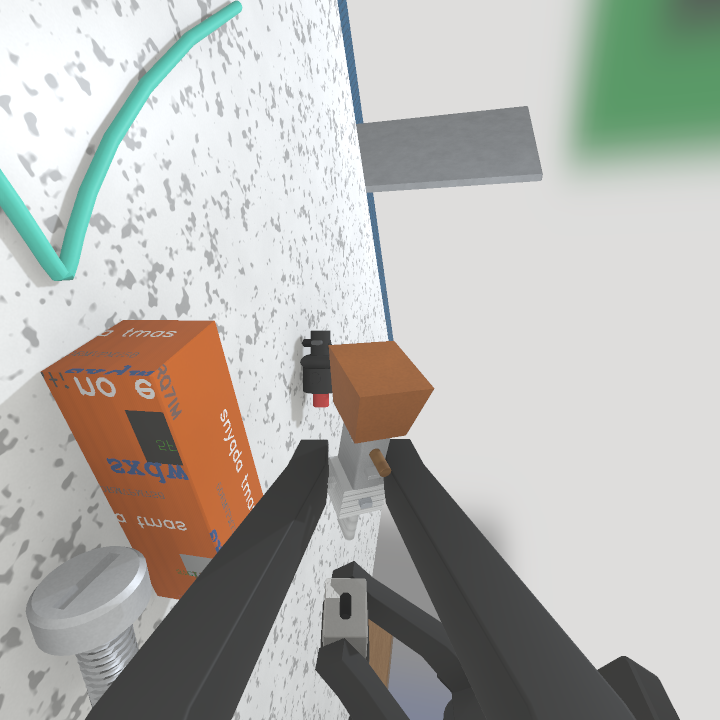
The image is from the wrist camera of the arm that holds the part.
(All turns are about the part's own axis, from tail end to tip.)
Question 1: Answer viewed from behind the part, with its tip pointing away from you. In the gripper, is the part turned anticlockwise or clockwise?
Anticlockwise
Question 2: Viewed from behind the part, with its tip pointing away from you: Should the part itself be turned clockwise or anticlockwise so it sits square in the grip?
Clockwise
